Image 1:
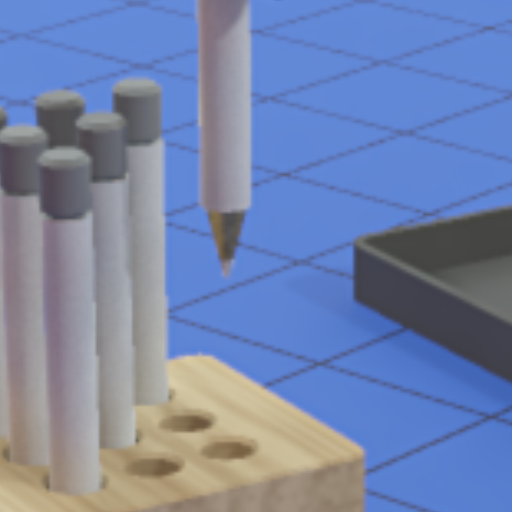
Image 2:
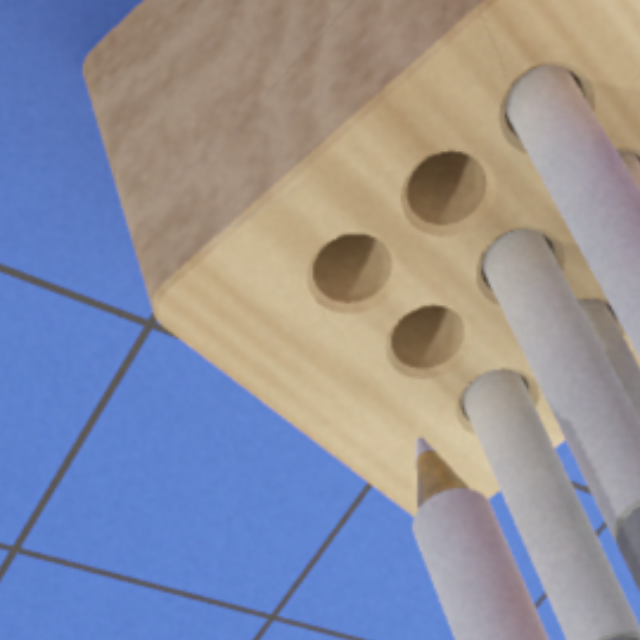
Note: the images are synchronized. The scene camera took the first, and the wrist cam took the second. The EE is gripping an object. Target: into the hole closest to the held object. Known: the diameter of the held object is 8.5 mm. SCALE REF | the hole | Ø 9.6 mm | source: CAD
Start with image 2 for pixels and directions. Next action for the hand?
It's lined up and straight, so guide it straight in.
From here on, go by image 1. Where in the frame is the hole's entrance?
(226, 447)
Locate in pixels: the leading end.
(226, 277)
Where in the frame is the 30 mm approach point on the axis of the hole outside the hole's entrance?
(224, 278)
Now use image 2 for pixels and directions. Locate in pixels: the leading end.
(420, 440)
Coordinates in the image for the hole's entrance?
(354, 273)
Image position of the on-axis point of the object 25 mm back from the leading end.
(487, 604)
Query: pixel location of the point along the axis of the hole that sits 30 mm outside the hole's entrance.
(423, 439)
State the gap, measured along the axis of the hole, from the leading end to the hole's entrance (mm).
30.3 mm
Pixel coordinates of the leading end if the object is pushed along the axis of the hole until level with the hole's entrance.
(351, 271)
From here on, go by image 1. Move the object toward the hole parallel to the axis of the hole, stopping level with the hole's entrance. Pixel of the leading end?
(229, 447)
